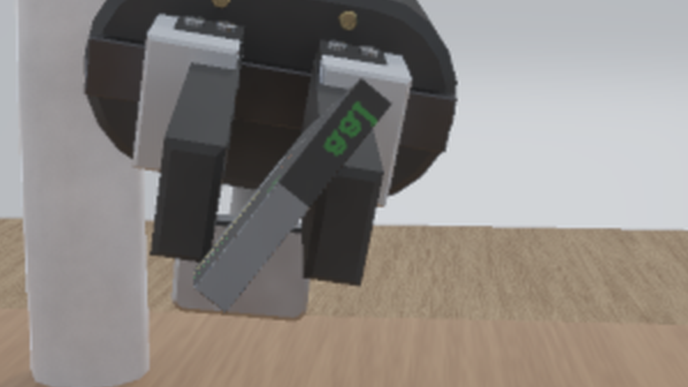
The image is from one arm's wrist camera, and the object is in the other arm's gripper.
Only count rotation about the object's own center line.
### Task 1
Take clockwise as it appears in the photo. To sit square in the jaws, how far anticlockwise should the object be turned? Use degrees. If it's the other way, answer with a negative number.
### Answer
30

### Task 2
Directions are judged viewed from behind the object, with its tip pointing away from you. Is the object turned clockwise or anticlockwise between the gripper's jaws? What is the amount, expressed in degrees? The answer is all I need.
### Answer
30° anticlockwise

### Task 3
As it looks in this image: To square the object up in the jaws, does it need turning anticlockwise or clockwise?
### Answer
anticlockwise
